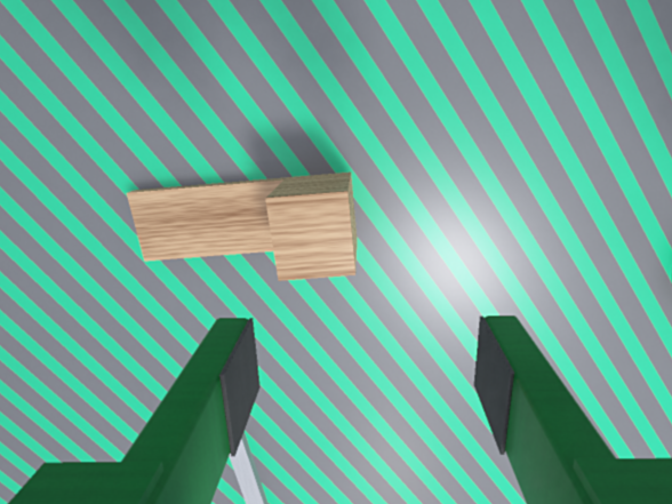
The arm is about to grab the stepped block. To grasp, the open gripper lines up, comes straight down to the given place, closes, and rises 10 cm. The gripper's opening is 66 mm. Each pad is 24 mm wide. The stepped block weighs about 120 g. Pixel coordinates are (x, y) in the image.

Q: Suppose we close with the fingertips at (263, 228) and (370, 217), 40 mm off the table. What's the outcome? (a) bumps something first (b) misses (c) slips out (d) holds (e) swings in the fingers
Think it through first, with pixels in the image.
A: Way in: clear.
The fingers overlap it by 28 mm from their tips.
Width at the pads: 44 mm
Once gripped, the pads press on it head-on.
Weight: about 120 g
Center of mass: (287, 221), 20 mm horizontally from the middle of where it's gripped
The pads can hold that.
Answer: d
